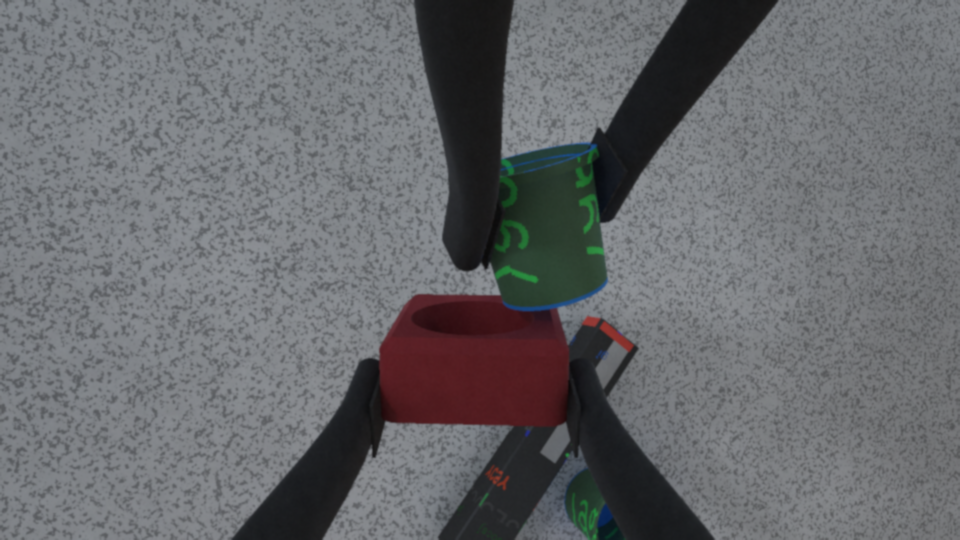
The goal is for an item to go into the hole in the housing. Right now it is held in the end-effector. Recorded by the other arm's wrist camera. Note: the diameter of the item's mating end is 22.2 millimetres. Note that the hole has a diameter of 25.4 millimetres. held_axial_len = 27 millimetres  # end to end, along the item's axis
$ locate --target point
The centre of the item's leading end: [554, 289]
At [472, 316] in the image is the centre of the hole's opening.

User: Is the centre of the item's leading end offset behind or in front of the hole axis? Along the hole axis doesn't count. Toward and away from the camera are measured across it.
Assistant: behind
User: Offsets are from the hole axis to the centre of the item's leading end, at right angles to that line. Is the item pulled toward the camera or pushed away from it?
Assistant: pushed
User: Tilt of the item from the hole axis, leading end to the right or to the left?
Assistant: right
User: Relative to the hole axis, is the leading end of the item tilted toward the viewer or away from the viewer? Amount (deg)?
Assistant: away, 5.0°
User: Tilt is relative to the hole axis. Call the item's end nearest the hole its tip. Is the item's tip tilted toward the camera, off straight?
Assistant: No.
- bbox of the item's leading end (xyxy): [503, 269, 607, 310]
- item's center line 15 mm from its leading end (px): [538, 220]
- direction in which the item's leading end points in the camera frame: [0.24, 0.93, 0.27]
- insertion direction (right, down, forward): [0.00, 0.98, 0.21]
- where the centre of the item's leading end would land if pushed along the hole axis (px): [553, 314]
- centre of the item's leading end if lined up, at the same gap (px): [472, 290]
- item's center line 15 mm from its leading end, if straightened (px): [556, 217]
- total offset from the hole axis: 17 mm
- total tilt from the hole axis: 14.8°
